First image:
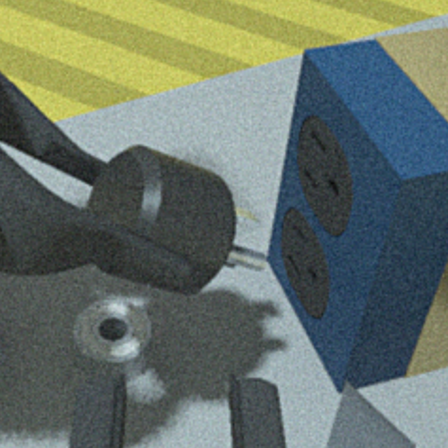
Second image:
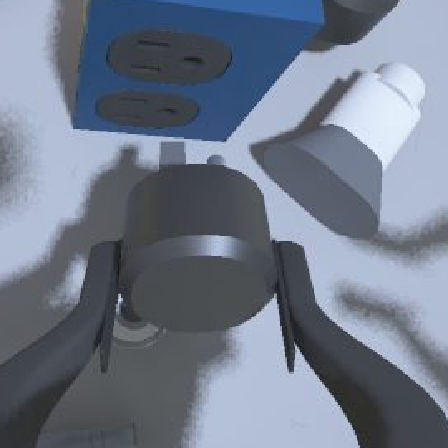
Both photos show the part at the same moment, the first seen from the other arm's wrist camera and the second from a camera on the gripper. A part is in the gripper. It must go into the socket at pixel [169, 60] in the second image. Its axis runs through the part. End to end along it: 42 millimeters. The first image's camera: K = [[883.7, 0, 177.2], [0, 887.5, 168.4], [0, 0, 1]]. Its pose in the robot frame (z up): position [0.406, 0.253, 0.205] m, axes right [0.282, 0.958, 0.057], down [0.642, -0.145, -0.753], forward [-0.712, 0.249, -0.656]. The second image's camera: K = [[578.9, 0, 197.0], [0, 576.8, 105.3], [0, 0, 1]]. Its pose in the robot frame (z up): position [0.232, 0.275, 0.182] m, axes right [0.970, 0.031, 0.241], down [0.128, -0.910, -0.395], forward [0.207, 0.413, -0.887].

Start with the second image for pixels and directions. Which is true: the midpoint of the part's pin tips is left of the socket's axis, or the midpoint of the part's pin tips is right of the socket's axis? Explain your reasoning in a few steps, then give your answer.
Leading end at x=193, y=161, socket at x=169, y=60
Gap along the axis ≈ 22.1 mm
Pushed straight in, it lands at x=193, y=85
Its miss has a component of 24.7 px right
Scale that way ≈ 3.77 px/mm
Offset = 24.7 / 3.77 = 6.6 mm
Final answer: Right
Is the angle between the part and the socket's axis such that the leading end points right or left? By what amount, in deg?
1° left
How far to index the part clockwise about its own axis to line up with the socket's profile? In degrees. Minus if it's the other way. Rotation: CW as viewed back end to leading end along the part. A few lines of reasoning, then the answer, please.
Across its leading end, its midline runs from x=161, y=162 to x=224, y=160
Matched to the socket, that would run from x=162, y=156 to x=223, y=165
So it's rolled about 14° counterclockwise
Final answer: 14
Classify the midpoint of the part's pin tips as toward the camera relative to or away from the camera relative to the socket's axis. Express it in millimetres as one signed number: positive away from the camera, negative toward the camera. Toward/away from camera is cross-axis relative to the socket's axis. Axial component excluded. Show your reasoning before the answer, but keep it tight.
The second image: leading end at x=193, y=161, socket at x=169, y=60
The first image: leading end at x=252, y=250, socket at x=322, y=175
Let g be the gap along the axis, d the offset away from the second image's camera, and s the offset to the right in the second image
s ≈ 6.5 mm
In the second image it looks 26.1 mm out along the axis: 0.88 g + 0.48 d - 0.01 s = 26.1
In the first image it looks 15.5 mm across the axis (down is positive): 0.84 d + 0.54 s = 15.5
Solving: g = 21.9 mm, d = 14.3 mm
Final answer: 14.3
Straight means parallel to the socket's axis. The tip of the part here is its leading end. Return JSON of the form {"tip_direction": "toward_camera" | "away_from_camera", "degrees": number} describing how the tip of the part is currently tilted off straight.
{"tip_direction": "away_from_camera", "degrees": 31}
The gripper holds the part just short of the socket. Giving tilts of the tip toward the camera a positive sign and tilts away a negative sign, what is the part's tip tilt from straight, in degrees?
-31°
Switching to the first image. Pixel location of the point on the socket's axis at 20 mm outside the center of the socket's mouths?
x=251, y=189
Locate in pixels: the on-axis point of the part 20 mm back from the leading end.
x=189, y=230
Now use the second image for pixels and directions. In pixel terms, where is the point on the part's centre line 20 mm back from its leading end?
x=195, y=217
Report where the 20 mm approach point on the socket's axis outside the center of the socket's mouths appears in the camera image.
x=167, y=133
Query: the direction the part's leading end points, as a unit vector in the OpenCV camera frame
[-0.03, -0.57, 0.82]
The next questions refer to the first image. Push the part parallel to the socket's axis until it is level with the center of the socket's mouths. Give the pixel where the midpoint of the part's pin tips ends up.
x=330, y=234
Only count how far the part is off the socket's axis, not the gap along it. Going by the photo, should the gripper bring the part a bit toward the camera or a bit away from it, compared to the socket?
A bit toward the camera, 2.8 mm.
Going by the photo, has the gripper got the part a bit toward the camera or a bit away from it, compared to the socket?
A bit away from the camera, 2.8 mm.
